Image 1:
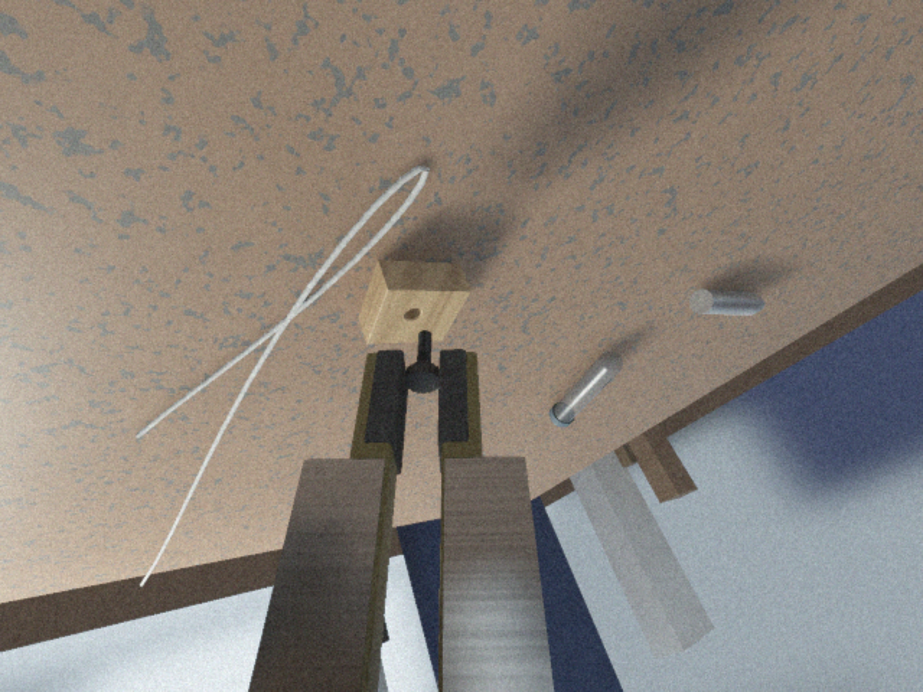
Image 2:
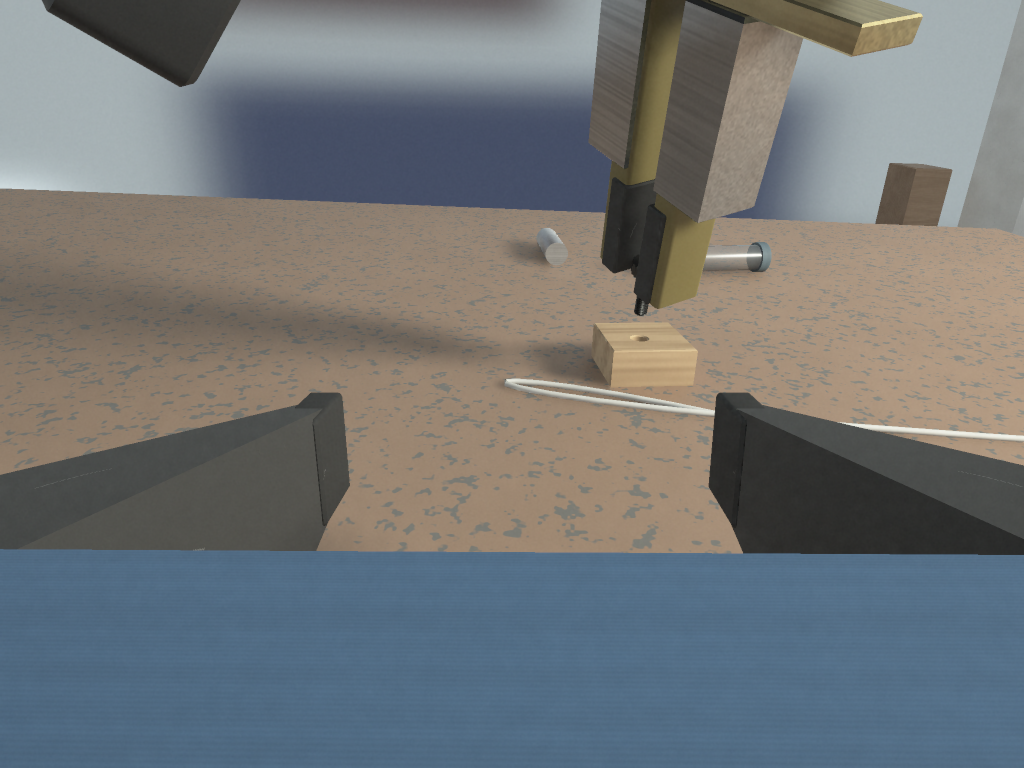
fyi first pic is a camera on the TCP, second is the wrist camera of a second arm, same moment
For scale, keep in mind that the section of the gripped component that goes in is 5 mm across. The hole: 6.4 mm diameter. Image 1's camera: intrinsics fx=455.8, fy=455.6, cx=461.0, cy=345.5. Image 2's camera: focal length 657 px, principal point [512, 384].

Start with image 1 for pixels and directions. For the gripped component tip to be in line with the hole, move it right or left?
Left
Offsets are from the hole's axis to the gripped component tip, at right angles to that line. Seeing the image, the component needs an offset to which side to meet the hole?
The left
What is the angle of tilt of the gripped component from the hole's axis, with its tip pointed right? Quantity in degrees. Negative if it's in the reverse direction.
16
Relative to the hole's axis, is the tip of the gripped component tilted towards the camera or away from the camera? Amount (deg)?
14° away
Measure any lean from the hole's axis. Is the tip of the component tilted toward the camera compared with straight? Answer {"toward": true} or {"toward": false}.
{"toward": false}
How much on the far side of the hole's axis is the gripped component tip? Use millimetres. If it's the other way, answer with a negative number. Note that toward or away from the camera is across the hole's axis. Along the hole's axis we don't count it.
0.8
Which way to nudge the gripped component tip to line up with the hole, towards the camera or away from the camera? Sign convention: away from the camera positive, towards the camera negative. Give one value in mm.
-0.8
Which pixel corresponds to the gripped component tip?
[425, 334]
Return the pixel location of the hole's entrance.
[413, 314]
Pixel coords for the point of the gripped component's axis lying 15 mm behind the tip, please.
[423, 366]
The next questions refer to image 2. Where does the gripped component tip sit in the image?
[640, 312]
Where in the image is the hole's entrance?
[639, 338]
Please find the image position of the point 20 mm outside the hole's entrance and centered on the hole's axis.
[644, 286]
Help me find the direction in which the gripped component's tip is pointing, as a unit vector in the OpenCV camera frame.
[-0.01, 0.72, 0.70]
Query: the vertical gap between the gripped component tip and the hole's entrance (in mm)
9.6
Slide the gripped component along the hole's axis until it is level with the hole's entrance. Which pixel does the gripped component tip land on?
[637, 336]
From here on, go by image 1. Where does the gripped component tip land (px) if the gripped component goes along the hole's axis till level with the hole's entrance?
[417, 314]
